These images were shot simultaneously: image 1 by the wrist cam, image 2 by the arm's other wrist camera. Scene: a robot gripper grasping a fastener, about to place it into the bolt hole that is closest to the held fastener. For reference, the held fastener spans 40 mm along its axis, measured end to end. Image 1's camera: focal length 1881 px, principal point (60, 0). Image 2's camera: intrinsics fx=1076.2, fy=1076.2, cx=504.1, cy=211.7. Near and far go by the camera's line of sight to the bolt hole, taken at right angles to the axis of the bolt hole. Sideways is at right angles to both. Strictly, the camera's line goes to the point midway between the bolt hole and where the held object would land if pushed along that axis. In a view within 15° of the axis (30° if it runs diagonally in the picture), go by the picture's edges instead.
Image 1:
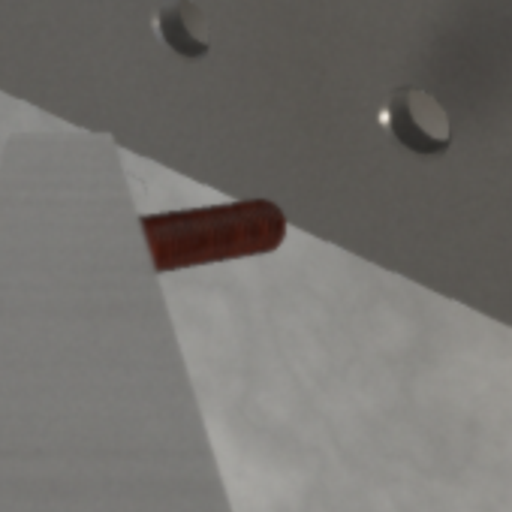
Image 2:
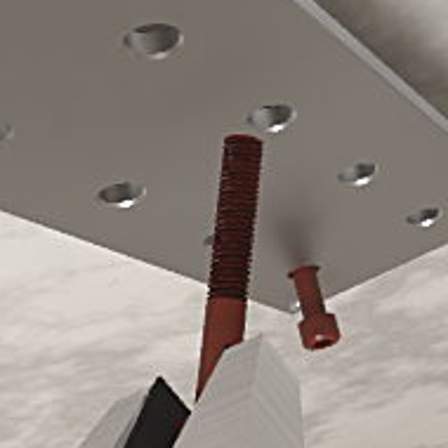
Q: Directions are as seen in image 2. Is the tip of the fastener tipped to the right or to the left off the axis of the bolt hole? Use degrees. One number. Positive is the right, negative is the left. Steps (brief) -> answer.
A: Tip at (244, 140)
20 mm back along its center line: (227, 297)
If it were straight, that would be at (281, 283)
The difference has a component of 55.2 px to the left
At about 8.65 px/mm, that's 55.2 / 8.65 = 6.4 mm
Its rear end leans asin(6.4 / 20) = 19° that way, so its tip points to the right
So: 19
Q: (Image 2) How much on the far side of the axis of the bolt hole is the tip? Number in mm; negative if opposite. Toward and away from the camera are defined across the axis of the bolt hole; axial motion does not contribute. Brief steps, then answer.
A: Image 2: tip at (244, 140), bolt hole at (153, 42)
Image 1: tip at (264, 225), bolt hole at (415, 124)
Let g be the gap along the axis, d the offset away from image 2's camera, and s the offset to the right in image 2
s ≈ 7.9 mm
In image 2 it looks 13.7 mm out along the axis: 0.81 g + 0.58 d - 0.02 s = 13.7
In image 1 it looks -0.4 mm across the axis (down is positive): -0.98 d + 0.19 s = -0.4
Solving: g = 15.7 mm, d = 1.9 mm
So: 1.9
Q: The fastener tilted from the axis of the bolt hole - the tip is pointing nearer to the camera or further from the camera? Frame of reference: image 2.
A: Nearer
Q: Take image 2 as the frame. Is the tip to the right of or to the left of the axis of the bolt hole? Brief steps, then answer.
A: Tip at (244, 140), bolt hole at (153, 42)
Gap along the axis ≈ 15.7 mm
Pushed straight in, it lands at (218, 39)
Its miss has a component of 63.6 px to the right
Scale that way ≈ 8.0 px/mm
Offset = 63.6 / 8.0 = 8.0 mm
So: Right
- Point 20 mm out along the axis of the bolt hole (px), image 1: (290, 212)
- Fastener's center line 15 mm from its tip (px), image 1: (171, 240)
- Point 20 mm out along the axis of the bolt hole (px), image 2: (184, 177)
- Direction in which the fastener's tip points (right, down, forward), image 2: [0.03, -0.96, 0.28]
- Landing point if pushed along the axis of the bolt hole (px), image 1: (360, 158)
